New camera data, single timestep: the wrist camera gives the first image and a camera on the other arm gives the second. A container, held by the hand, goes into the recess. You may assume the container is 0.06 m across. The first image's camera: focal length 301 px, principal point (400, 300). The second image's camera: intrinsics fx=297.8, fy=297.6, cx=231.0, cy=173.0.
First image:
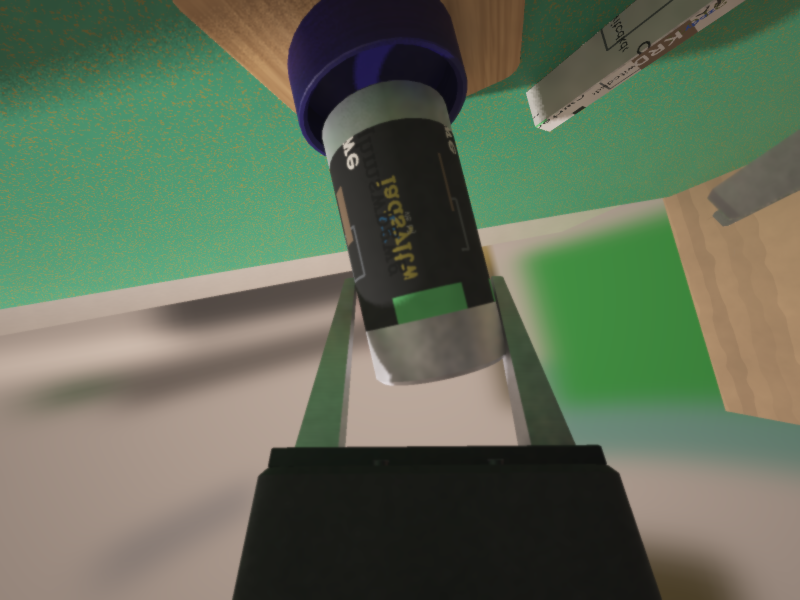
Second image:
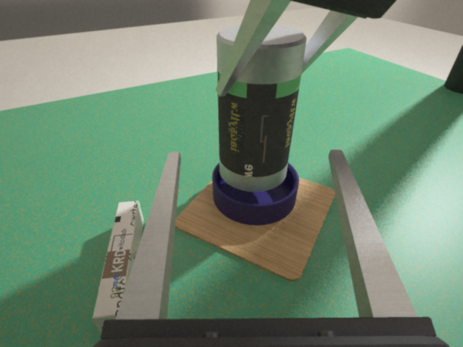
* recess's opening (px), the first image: (384, 118)
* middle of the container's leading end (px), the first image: (384, 127)
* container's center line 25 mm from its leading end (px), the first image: (396, 176)
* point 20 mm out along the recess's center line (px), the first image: (394, 158)
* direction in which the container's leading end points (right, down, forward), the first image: [-0.23, -0.97, 0.06]
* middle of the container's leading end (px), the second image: (252, 171)
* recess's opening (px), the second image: (255, 175)
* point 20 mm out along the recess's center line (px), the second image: (256, 157)
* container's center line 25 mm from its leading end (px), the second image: (254, 148)
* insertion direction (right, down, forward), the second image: [0.00, 0.79, 0.62]
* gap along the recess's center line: 1.7 mm
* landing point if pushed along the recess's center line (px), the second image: (252, 172)
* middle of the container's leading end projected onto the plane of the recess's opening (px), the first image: (383, 124)
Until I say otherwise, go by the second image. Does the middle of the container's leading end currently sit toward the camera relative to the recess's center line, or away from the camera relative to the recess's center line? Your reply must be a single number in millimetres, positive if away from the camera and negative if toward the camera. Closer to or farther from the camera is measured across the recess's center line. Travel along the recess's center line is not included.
3.5
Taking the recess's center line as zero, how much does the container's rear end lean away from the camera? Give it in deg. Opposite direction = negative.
0
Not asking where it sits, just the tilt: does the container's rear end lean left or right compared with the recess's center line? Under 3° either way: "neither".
neither
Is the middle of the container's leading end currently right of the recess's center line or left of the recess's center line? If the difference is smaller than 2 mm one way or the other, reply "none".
left
